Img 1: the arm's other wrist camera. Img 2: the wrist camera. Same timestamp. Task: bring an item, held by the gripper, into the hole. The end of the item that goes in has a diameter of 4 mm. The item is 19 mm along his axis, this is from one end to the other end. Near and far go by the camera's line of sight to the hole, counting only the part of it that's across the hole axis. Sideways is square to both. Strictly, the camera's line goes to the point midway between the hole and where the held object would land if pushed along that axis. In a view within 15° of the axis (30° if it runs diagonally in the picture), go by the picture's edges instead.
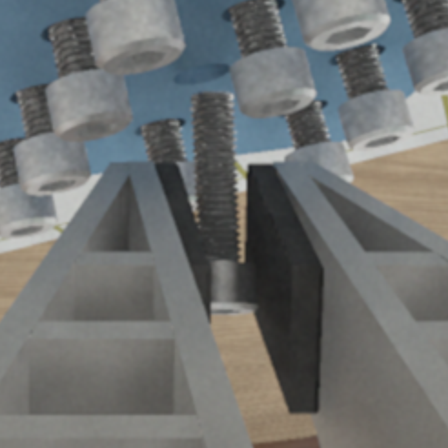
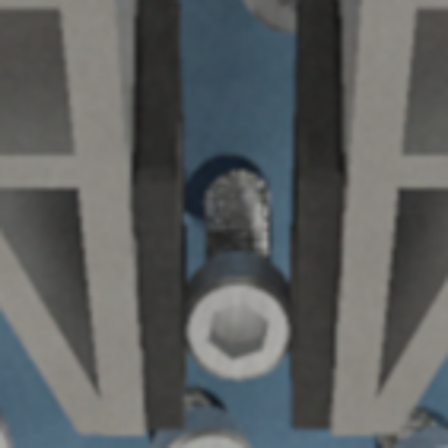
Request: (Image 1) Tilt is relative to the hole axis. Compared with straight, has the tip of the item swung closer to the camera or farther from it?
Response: closer

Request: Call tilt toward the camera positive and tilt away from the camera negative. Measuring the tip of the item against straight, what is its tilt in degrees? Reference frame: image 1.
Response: +2°

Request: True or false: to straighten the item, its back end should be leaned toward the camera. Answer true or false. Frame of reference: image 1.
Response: true

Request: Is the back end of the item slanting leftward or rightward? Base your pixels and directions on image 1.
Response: It slants leftward.
